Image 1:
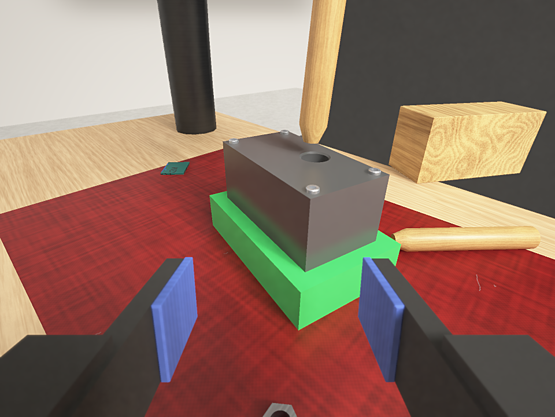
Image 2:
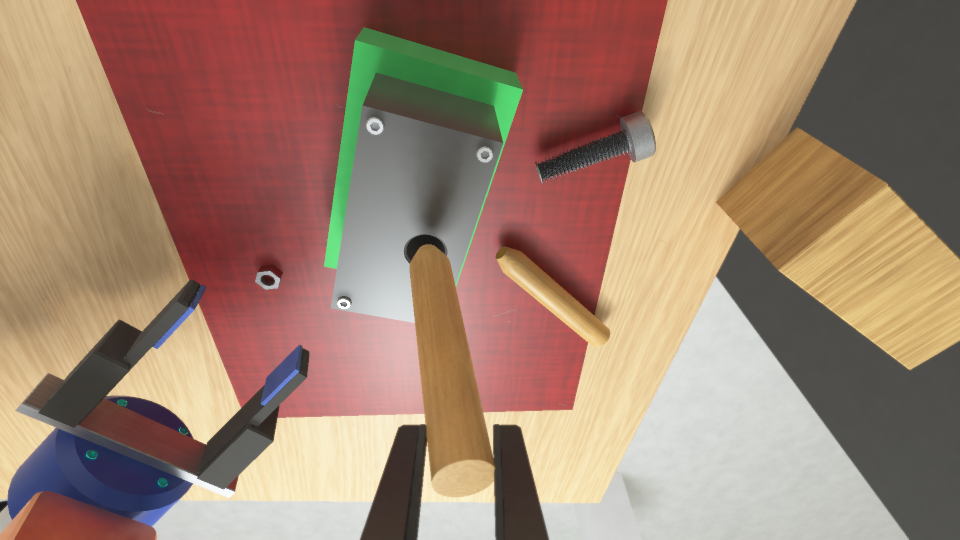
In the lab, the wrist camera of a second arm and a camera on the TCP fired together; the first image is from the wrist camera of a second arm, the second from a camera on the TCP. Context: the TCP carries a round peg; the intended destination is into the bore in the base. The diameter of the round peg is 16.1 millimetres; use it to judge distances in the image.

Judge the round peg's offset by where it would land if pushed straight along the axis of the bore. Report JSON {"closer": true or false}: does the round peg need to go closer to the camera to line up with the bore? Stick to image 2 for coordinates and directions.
{"closer": false}

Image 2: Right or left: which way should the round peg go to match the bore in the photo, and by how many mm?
Left, 1 mm

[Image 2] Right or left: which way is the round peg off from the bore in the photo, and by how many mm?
Right, 1 mm

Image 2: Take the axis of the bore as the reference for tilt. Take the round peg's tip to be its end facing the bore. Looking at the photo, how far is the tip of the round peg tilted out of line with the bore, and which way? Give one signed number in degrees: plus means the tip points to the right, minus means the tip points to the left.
-7°

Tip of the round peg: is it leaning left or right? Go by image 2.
Left.
